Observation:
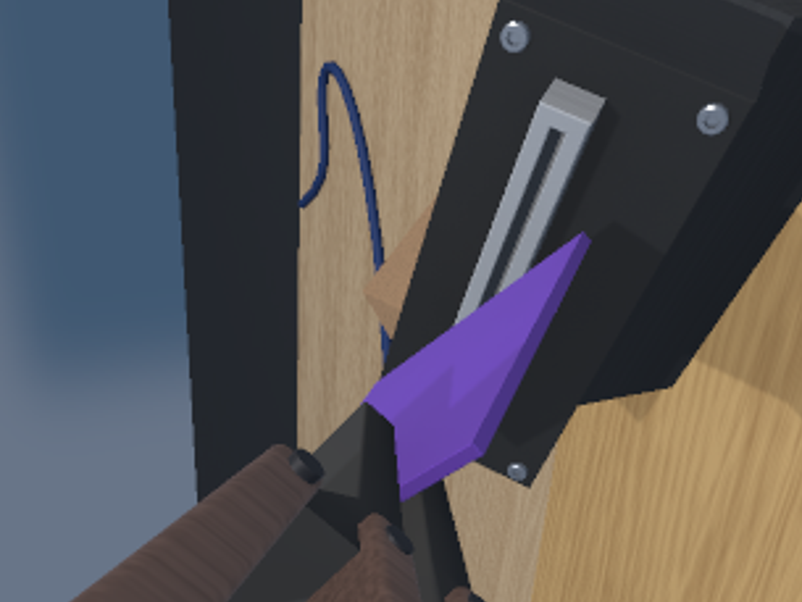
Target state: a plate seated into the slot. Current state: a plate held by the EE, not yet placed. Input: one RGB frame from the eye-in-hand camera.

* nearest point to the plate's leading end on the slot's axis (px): [495, 277]
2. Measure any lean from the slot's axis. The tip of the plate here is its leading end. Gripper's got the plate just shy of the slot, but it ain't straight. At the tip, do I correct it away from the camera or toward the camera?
Toward
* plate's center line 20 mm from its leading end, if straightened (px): [441, 372]
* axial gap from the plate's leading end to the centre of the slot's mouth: 5.3 mm
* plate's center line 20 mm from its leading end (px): [444, 362]
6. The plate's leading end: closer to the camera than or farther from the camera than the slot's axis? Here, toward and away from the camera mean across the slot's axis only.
farther
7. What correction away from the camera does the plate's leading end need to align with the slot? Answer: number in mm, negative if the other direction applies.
-13.3
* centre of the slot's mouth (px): [503, 264]
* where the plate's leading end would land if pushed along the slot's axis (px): [480, 306]
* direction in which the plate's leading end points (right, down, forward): [0.39, -0.57, 0.73]
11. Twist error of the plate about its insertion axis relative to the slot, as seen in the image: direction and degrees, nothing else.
clockwise 27°
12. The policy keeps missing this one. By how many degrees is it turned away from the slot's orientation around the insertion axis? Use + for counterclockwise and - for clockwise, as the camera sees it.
-27°
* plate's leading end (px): [472, 319]
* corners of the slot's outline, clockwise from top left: [550, 128], [565, 134], [466, 369], [455, 364]
